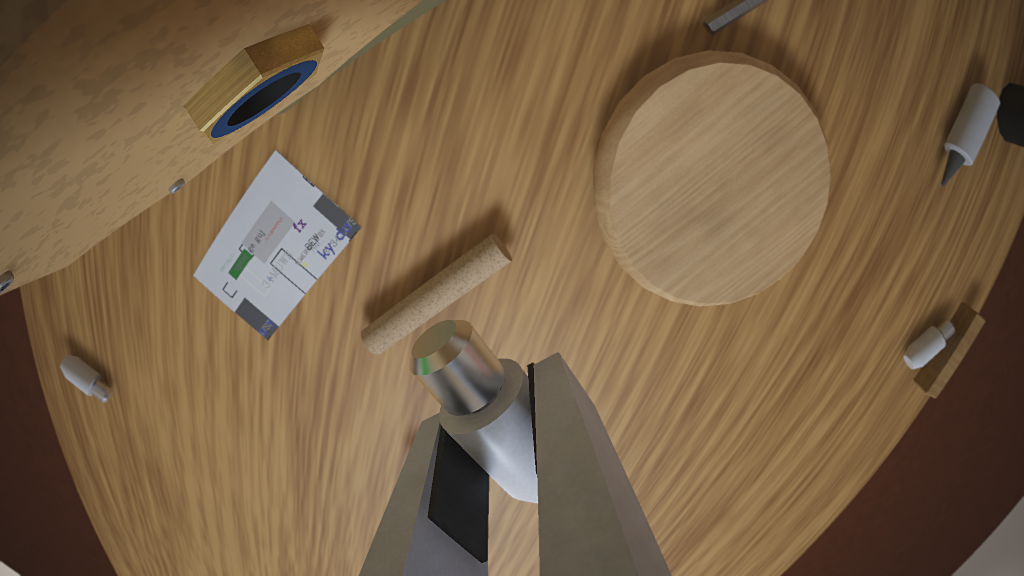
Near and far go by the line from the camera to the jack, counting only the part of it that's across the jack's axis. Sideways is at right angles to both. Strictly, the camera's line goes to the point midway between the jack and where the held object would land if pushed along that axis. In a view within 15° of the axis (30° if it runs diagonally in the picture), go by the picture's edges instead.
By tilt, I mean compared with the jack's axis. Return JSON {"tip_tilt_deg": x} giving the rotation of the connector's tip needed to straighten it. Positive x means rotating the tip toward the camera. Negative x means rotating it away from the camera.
{"tip_tilt_deg": -3}
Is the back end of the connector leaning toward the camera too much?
No
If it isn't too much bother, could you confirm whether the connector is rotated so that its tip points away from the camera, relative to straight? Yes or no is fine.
No
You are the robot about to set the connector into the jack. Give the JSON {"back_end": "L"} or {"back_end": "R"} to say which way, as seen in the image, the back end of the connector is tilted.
{"back_end": "R"}
